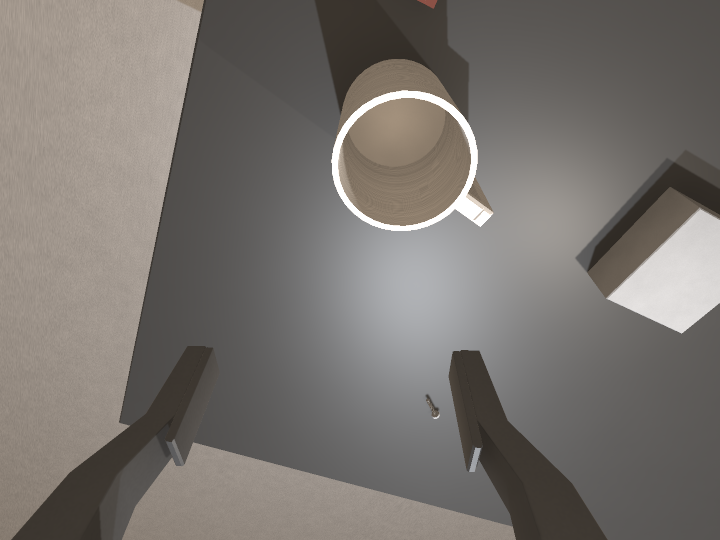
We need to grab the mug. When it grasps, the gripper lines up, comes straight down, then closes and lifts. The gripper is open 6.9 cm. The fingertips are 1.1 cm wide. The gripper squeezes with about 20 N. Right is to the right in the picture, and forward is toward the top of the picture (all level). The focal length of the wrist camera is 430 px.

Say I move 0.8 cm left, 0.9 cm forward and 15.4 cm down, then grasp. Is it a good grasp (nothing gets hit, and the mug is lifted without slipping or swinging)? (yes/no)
yes

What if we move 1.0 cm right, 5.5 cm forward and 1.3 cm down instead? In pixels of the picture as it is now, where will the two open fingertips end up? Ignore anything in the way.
[229, 165] and [507, 167]

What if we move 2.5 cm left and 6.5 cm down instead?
[203, 246] and [367, 248]

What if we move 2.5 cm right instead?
[300, 360] and [535, 364]

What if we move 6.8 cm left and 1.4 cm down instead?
[23, 324] and [233, 327]

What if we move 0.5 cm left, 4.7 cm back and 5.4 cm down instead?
[259, 344] and [409, 347]

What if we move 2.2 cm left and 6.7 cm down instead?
[211, 243] and [373, 245]

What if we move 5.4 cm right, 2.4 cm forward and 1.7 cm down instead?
[399, 263] and [635, 266]

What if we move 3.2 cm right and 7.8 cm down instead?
[340, 232] and [496, 234]
